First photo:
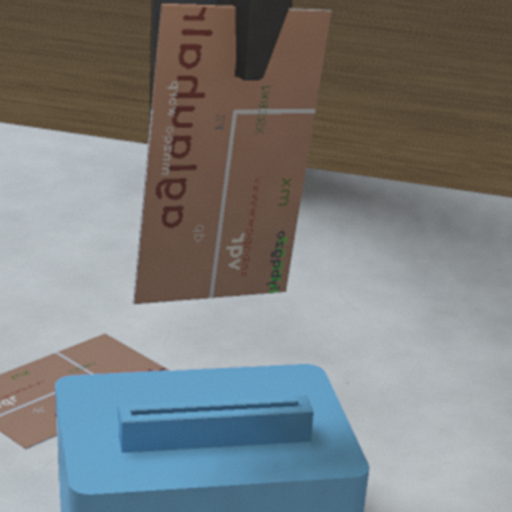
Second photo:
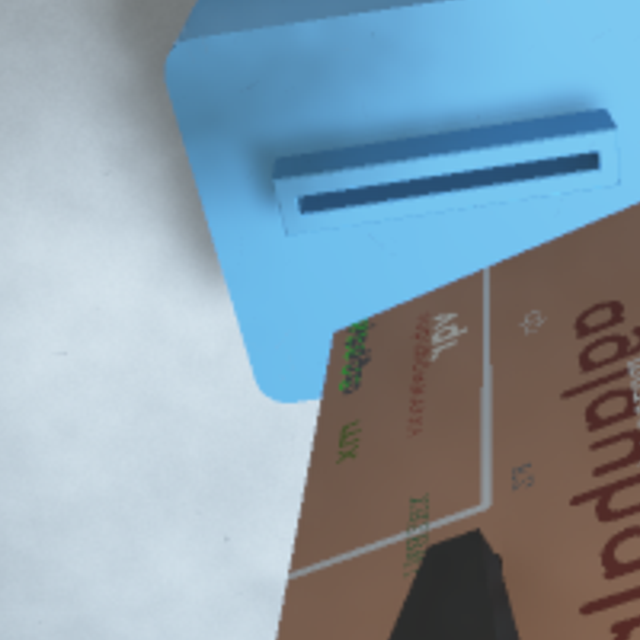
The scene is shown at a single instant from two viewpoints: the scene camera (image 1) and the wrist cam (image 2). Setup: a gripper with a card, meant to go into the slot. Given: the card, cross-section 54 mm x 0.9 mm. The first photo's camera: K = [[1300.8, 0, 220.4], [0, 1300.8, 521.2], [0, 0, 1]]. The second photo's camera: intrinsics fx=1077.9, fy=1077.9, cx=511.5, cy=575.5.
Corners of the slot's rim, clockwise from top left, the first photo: (130, 409), (298, 400), (300, 405), (131, 415)
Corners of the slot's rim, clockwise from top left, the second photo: (296, 197), (598, 151), (599, 169), (300, 214)
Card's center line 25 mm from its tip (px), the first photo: (221, 220)
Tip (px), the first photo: (211, 298)
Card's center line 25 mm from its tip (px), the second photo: (484, 358)
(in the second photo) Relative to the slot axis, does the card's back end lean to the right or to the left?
Left
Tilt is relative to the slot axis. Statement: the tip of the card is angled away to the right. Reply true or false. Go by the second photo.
true
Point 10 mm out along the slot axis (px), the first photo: (217, 381)
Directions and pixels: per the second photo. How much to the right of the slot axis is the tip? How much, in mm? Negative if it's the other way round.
+3.0
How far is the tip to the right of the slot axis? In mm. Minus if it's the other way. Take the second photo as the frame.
+3.0
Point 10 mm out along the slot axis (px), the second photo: (452, 203)
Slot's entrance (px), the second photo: (449, 183)
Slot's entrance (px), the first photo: (216, 407)
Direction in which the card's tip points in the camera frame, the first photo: [-0.12, 0.85, 0.51]
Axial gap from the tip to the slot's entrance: 40.0 mm
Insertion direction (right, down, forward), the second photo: [-0.11, -0.63, 0.77]
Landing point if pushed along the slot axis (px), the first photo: (207, 408)
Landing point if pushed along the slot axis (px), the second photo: (465, 180)
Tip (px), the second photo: (484, 270)
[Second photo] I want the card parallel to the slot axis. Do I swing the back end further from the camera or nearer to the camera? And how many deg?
Nearer, 4 deg
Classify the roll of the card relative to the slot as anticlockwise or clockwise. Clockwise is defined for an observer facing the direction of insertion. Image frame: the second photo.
Anticlockwise
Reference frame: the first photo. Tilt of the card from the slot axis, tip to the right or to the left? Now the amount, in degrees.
Left, 5 deg
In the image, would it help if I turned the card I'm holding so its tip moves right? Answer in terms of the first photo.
Yes
